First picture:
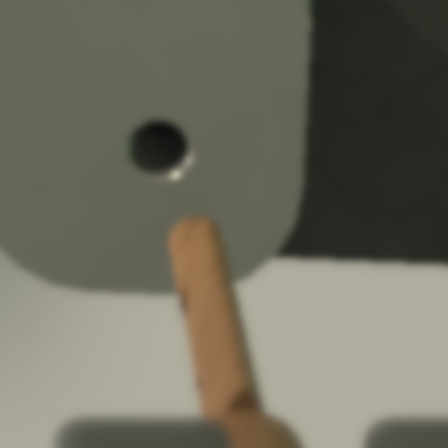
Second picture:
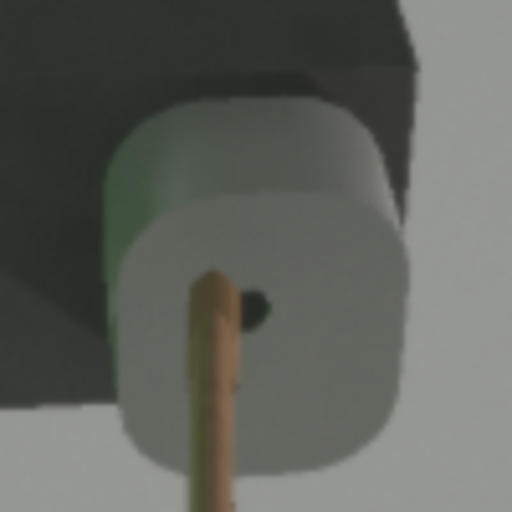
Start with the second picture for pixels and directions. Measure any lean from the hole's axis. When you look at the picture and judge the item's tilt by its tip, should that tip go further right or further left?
The tip should go further left.
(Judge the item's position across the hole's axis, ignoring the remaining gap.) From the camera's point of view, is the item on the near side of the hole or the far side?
The near side.
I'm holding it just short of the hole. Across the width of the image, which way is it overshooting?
To the left.
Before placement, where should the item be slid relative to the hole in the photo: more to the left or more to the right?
It should be slid more to the right.
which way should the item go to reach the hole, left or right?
right
